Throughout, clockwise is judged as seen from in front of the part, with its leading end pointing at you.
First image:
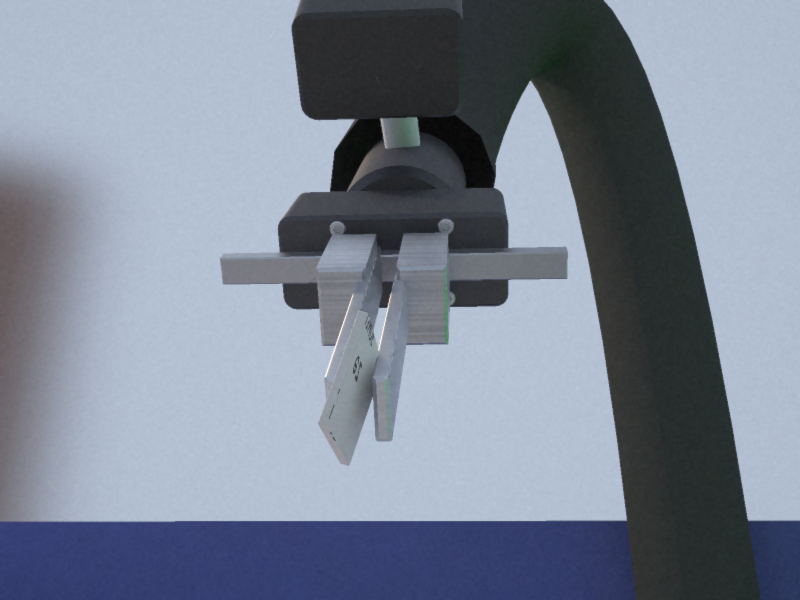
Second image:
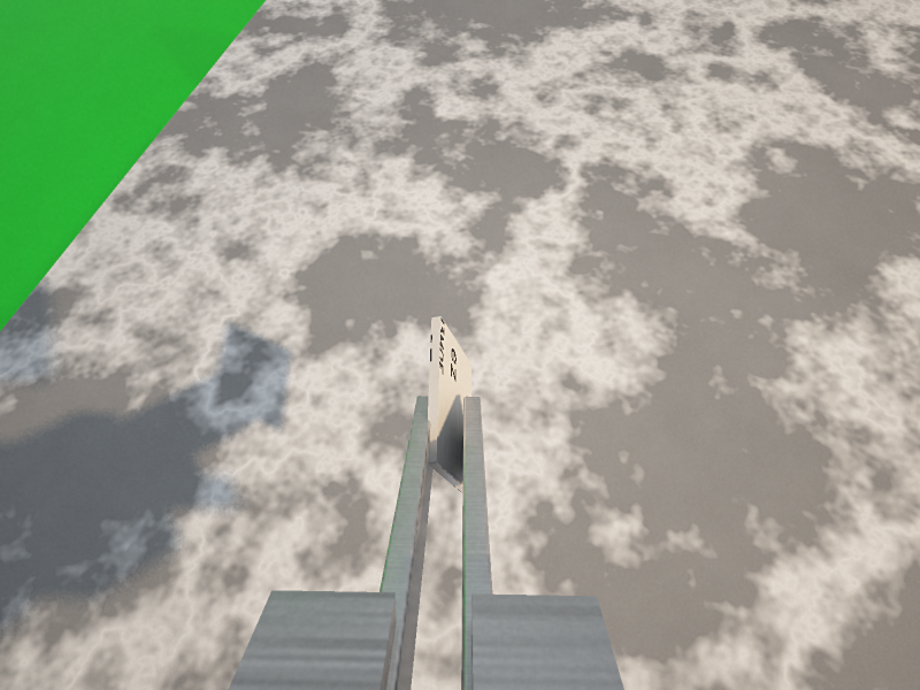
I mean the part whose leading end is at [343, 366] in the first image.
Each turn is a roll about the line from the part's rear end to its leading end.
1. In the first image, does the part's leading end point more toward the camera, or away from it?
Toward

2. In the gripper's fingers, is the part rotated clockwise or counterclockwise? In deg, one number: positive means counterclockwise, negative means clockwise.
-17

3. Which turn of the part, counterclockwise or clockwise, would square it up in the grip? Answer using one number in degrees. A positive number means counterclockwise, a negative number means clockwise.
17
